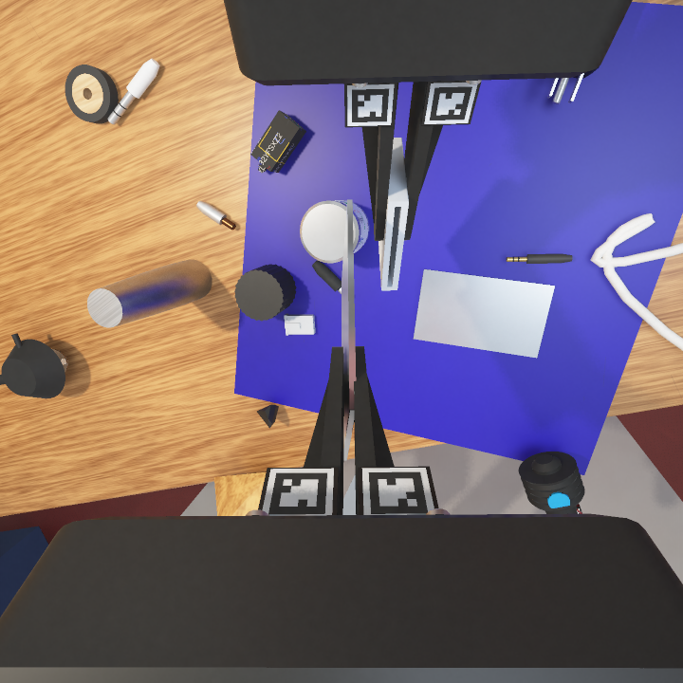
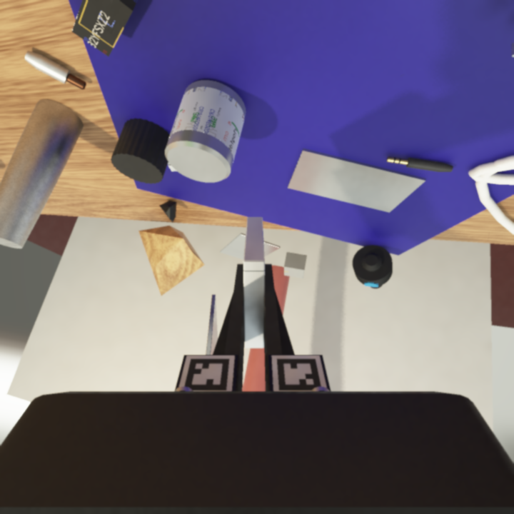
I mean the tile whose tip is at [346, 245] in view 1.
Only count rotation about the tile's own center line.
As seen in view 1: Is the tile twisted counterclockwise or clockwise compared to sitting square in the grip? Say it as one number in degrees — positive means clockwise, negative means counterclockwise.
+4

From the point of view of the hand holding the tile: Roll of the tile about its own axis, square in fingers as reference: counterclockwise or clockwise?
Clockwise
